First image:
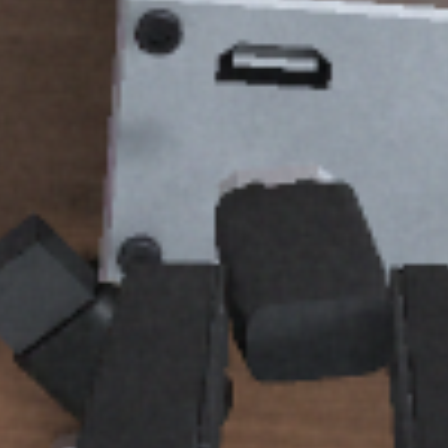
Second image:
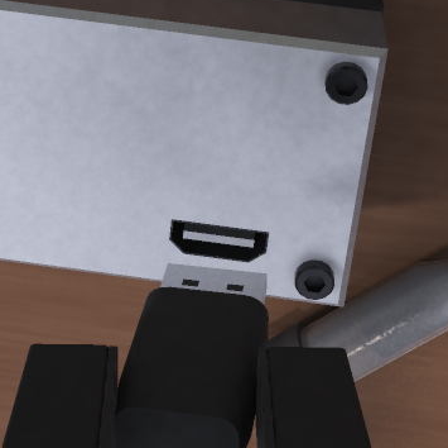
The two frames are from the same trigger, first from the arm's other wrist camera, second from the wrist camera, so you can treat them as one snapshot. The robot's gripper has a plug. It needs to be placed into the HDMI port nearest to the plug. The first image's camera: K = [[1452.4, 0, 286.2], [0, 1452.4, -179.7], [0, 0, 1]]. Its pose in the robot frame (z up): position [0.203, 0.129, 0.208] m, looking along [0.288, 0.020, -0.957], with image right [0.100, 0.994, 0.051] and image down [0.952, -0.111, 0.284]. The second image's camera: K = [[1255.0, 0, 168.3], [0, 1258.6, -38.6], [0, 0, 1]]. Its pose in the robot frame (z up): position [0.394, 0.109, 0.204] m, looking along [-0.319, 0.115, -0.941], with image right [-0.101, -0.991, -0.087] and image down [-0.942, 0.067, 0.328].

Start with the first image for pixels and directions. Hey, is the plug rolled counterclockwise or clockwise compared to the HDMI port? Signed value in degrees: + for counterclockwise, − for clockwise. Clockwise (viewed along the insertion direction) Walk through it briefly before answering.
Across its tip, its midline runs from [217, 187] to [331, 178]
Matched to the HDMI port, that would run from [217, 182] to [331, 183]
So it's rolled about 6° counterclockwise
So: +6
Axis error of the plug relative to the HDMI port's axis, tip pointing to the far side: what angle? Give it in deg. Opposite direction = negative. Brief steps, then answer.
If it were straight, the plug would be seen about 31° from end-on
It's seen about 30° from end-on
Its tail end leans 31 - 30 = 1° to the near side, so its tip points to the far side
So: +1
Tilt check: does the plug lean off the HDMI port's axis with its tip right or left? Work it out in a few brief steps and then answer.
Tip at [275, 182]
30 mm back along its center line: [316, 327]
If it were straight, that would be at [287, 337]
The difference has a component of 29.3 px right
At about 9.84 px/mm, that's 29.3 / 9.84 = 3.0 mm
Its tail end leans asin(3.0 / 30) = 6° that way, so its tip points left
So: Left
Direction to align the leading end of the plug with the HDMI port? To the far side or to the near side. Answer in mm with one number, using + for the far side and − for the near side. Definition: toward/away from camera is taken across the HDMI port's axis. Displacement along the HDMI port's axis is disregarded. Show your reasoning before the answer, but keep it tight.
The first image: tip at [275, 182], HDMI port at [274, 65]
The second image: tip at [217, 280], HDMI port at [218, 241]
Let g be the gap along the axis, d the offset away from the first image's camera, and s the offset to the right in the first image
s ≈ -1.2 mm
In the first image it looks 14.0 mm out along the axis: 0.44 g + 0.9 d + 0.01 s = 14.0
In the second image it looks 5.3 mm out along the axis: 0.53 g - 0.84 d + 0.12 s = 5.3
Solving: g = 19.7 mm, d = 5.9 mm
So: -5.9
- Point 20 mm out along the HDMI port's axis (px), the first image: [281, 139]
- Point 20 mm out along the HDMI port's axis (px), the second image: [211, 317]
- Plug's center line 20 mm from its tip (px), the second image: [193, 374]
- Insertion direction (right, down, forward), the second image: [0.09, -0.33, 0.94]
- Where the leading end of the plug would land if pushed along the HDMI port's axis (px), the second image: [223, 208]
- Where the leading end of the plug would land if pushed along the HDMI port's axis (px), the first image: [268, 106]
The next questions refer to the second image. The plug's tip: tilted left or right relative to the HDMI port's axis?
Right
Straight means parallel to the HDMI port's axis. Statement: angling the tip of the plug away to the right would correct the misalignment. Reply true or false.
false
